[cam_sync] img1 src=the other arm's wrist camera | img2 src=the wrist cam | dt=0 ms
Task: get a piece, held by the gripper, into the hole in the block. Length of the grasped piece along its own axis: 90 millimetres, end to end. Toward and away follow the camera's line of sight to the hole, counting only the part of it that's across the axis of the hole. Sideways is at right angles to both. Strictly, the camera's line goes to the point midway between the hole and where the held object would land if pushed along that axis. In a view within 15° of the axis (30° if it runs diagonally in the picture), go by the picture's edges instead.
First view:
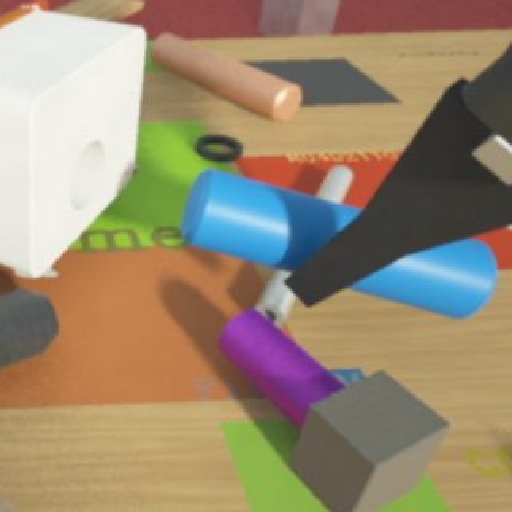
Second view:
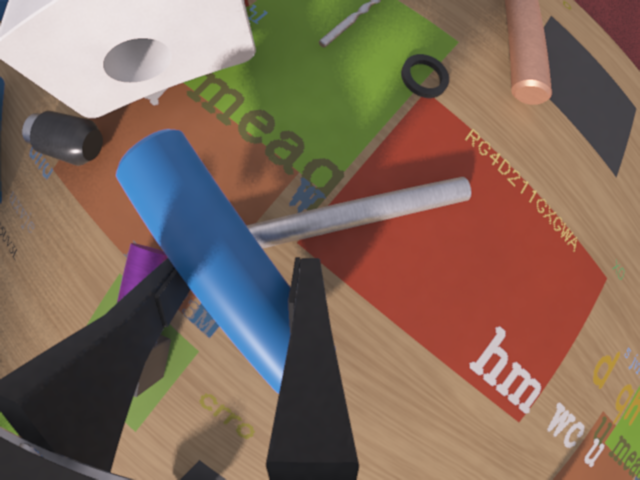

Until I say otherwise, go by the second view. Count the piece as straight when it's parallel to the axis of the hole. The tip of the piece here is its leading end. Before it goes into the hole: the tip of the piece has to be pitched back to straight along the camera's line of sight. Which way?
Away from the lens

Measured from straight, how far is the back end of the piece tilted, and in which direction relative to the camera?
2°, away from the camera

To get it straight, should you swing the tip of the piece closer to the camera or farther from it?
farther

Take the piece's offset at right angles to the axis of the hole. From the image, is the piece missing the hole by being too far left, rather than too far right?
No

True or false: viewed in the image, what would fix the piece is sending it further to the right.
False

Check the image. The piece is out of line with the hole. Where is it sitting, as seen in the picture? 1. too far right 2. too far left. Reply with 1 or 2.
1

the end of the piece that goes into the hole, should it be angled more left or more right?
right
